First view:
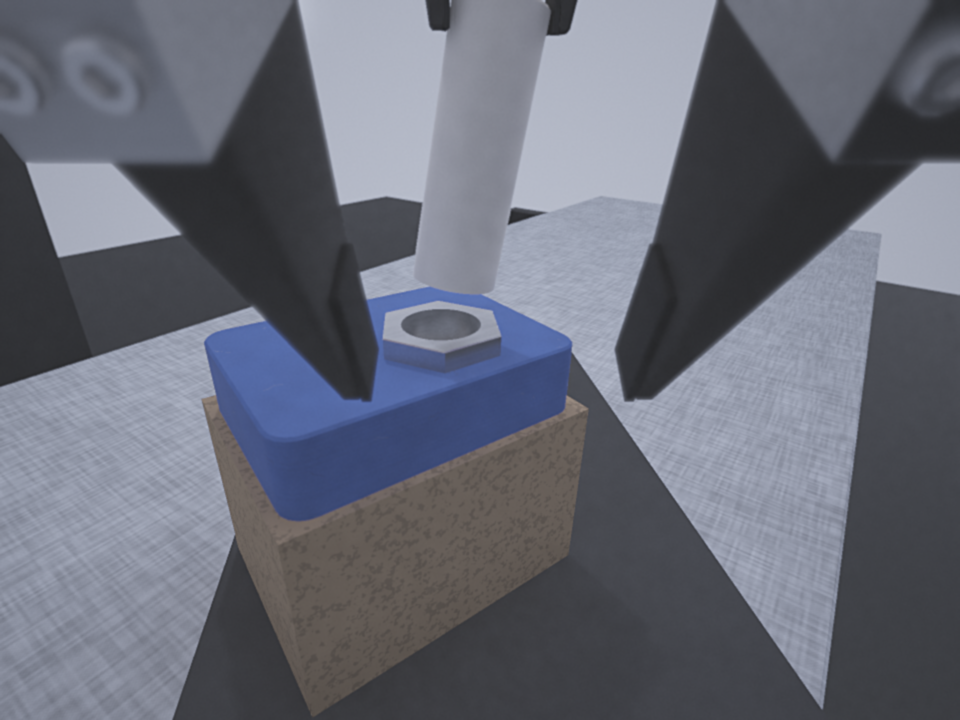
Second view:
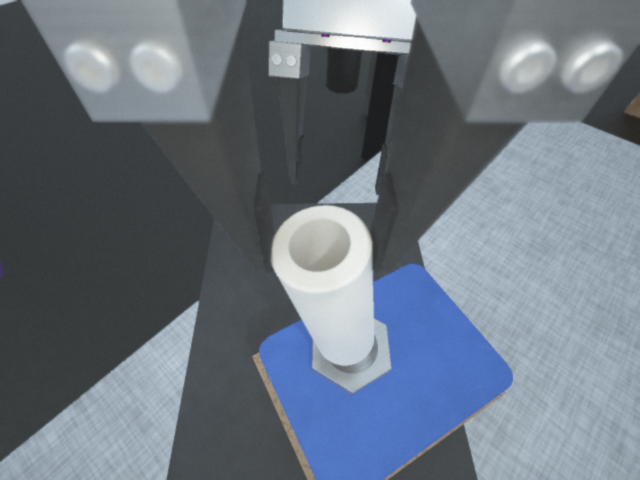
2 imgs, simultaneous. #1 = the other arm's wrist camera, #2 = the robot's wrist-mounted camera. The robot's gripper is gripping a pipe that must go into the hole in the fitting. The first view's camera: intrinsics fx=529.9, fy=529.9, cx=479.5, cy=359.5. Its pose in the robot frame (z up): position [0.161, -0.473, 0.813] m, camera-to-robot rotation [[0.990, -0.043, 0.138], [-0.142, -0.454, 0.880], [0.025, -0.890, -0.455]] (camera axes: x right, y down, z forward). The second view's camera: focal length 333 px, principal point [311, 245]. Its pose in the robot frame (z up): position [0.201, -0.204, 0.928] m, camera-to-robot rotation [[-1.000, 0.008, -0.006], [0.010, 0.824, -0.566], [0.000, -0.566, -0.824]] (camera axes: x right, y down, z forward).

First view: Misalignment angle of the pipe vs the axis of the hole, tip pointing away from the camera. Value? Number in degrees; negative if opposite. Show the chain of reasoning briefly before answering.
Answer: If it were straight, the pipe would be seen about 71° from end-on
It's seen about 75° from end-on
Its top leans 75 - 71 = 4° away from the camera, so its tip points towards the camera
Final answer: -4
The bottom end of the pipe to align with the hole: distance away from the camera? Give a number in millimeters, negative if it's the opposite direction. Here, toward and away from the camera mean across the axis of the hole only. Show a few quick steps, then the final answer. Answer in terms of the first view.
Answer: The first view: tip at [453, 280], hole at [441, 323]
The second view: tip at [344, 335], hole at [350, 345]
Let g be the gap along the axis, d the offset away from the first view's camera, and s the offset to the right in the first view
s ≈ 5.3 mm
In the first view it looks 17.3 mm out along the axis: 0.92 g + 0.39 d - 0.01 s = 17.3
In the second view it looks 4.2 mm out along the axis: 0.33 g - 0.91 d - 0.26 s = 4.2
Solving: g = 18.6 mm, d = 0.6 mm
Final answer: -0.6
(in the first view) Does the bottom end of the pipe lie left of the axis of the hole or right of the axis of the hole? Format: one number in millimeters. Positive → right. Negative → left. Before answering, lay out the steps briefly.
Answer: Tip at [453, 280], hole at [441, 323]
Gap along the axis ≈ 18.6 mm
Pushed straight in, it lands at [453, 323]
Its miss has a component of 12.7 px right
Scale that way ≈ 2.39 px/mm
Offset = 12.7 / 2.39 = 5.3 mm
Final answer: 5.3
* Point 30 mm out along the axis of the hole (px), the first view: [440, 253]
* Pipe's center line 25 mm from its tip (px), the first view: [464, 218]
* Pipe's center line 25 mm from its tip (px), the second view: [340, 320]
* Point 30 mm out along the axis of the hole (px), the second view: [356, 327]
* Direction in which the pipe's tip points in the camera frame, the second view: [0.17, 0.53, 0.83]
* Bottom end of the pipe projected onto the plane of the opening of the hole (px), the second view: [342, 345]
